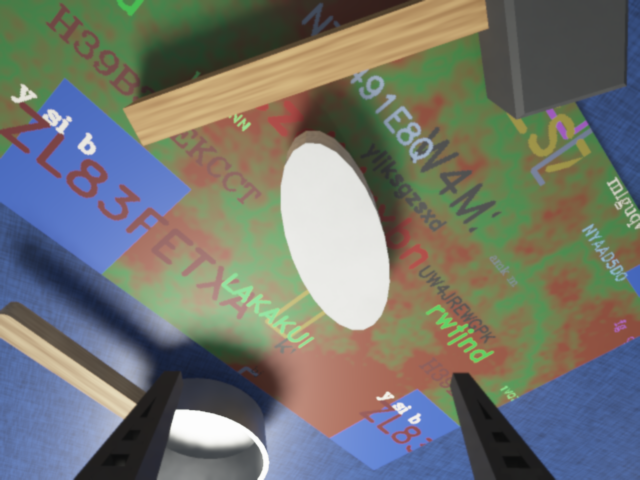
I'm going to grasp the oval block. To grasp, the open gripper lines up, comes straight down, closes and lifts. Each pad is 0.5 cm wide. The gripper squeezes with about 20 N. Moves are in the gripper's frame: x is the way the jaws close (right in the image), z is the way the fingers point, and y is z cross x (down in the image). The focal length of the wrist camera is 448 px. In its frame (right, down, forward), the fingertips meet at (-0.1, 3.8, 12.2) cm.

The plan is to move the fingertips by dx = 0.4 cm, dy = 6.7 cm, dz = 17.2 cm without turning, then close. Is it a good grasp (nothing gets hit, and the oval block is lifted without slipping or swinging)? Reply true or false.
false

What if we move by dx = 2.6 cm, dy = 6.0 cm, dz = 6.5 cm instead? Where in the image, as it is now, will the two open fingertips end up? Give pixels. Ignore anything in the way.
(294, 359) and (451, 360)

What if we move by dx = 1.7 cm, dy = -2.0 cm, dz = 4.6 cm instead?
(260, 231) and (477, 233)

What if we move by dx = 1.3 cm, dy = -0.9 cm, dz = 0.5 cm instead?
(228, 338) and (497, 340)
